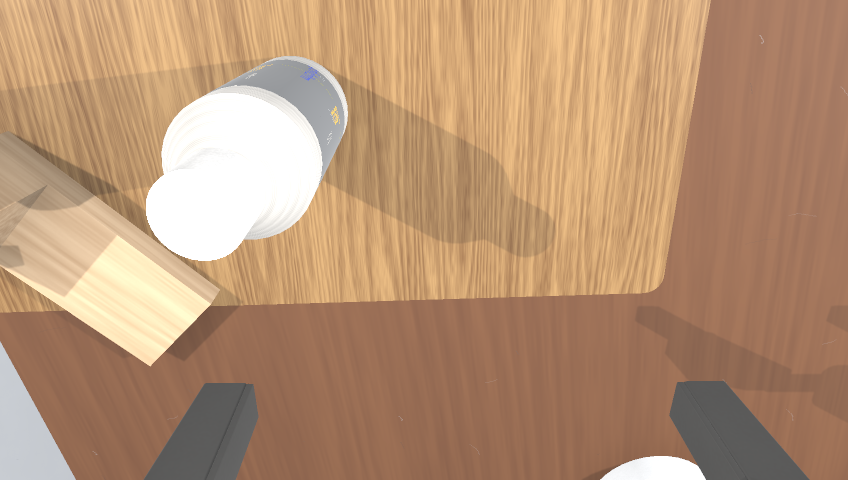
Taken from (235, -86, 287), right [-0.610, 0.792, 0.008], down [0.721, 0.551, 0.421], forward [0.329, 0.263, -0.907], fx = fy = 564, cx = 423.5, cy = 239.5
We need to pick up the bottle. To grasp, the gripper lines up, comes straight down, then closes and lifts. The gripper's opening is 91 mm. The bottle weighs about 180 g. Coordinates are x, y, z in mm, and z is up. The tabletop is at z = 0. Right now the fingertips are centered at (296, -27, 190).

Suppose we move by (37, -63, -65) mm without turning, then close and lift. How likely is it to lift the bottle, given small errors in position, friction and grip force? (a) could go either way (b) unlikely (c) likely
b
